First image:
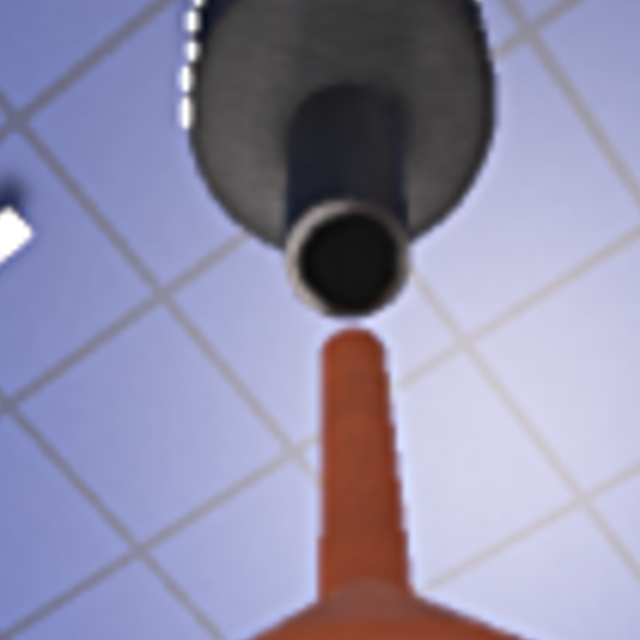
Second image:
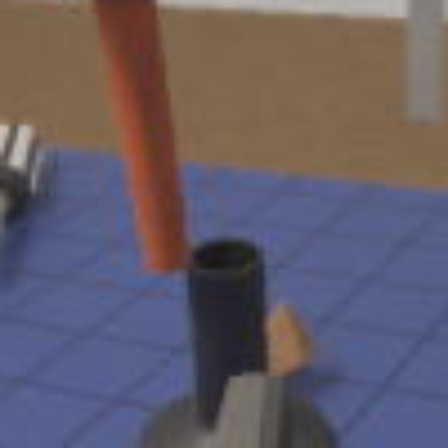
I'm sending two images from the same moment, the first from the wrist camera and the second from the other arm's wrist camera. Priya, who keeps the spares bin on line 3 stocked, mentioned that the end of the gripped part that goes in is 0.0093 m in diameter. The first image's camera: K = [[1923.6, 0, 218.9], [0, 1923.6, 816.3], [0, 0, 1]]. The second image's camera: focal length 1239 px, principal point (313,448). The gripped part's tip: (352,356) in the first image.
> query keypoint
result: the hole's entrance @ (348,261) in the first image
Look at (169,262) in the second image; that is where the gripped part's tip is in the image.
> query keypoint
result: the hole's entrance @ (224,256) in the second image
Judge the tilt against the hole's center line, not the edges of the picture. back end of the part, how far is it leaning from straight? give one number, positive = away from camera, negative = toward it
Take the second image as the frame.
-2°

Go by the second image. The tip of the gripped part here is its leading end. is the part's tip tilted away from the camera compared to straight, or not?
yes

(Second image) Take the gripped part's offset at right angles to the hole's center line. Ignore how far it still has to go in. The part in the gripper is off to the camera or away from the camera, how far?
To the camera, 4.2 mm.

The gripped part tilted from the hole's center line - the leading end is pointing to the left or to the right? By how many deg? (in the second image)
4° right

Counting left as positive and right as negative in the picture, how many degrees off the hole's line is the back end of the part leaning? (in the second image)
4°

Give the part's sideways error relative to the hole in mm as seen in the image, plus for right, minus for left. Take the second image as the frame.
-9.5 mm

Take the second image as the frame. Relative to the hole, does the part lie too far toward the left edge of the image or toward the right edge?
It lies too far toward the left edge.

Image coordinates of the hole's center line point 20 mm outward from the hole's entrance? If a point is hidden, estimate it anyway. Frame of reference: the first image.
(352,349)

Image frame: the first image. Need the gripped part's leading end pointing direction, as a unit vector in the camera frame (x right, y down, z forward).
[0.02, -0.71, 0.70]

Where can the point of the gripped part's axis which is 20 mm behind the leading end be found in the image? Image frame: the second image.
(150,154)

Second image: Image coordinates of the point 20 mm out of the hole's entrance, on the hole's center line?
(217,147)

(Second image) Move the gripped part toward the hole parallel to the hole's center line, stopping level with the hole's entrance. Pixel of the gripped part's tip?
(170,271)

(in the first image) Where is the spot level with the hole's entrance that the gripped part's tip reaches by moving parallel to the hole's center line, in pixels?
(352,348)
